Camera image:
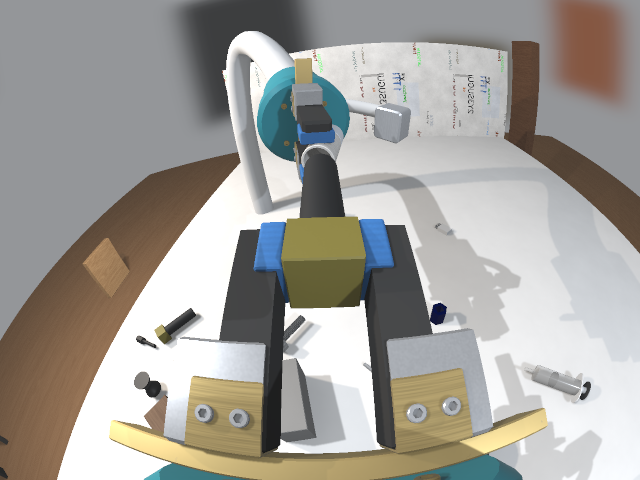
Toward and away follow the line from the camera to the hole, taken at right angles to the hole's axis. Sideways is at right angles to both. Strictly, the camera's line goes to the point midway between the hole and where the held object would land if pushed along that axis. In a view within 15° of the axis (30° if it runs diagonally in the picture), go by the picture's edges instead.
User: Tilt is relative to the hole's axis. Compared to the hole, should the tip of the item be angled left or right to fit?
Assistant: Right.
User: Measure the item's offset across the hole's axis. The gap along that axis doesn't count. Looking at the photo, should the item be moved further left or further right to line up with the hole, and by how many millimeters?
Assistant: Further left, 3.0 mm
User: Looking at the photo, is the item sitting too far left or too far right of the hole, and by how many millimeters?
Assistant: Too far right, 3.0 mm
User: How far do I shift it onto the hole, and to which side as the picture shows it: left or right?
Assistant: 3.0 mm to the left
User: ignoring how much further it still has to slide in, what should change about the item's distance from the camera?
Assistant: make it farther
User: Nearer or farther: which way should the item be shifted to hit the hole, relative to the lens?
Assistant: Farther
